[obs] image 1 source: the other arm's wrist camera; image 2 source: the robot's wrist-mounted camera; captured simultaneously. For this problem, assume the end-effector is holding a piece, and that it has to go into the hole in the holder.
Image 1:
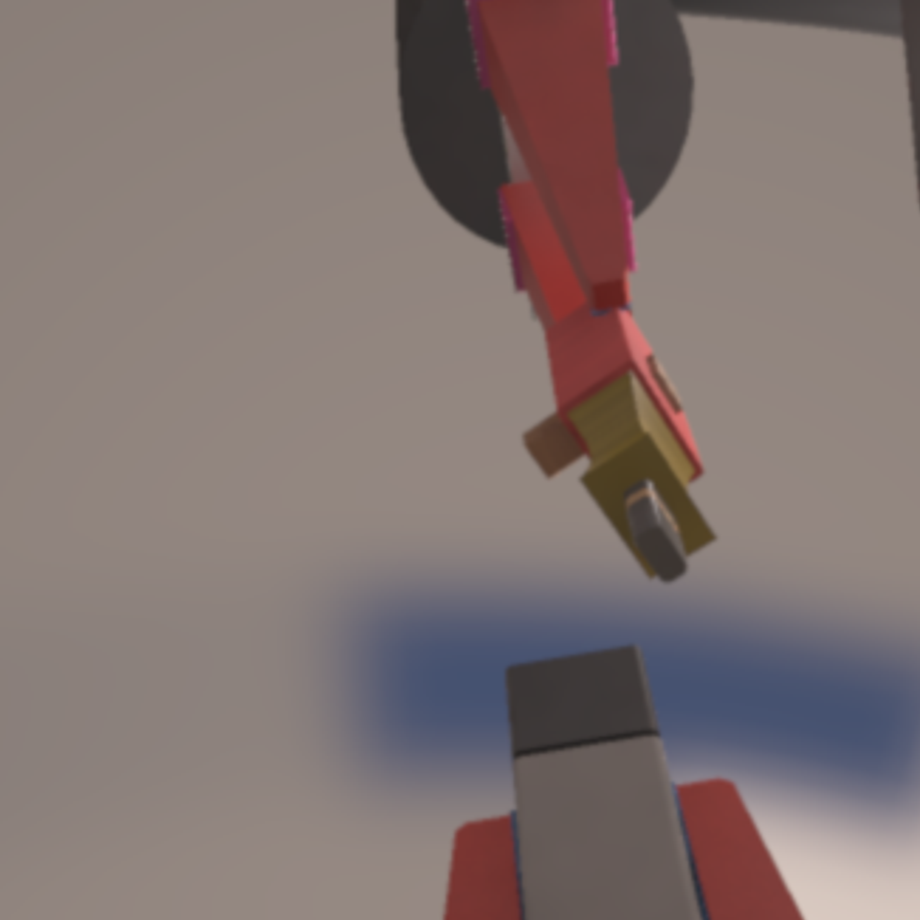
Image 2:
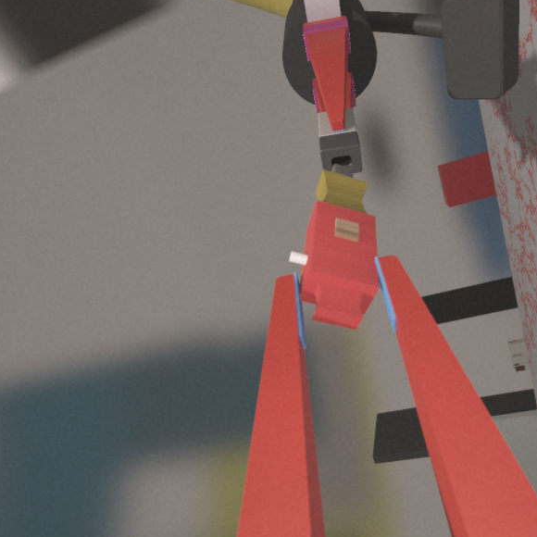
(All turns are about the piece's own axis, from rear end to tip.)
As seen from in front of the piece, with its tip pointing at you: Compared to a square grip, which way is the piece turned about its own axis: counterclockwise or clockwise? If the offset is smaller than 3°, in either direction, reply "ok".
counterclockwise
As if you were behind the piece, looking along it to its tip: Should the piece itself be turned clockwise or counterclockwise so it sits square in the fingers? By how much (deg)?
counterclockwise, 25°
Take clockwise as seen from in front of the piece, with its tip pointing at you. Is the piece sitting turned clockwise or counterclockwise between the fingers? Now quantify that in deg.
counterclockwise, 25°
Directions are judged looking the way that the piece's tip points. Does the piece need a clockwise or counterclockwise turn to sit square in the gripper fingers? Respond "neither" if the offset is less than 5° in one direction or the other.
counterclockwise
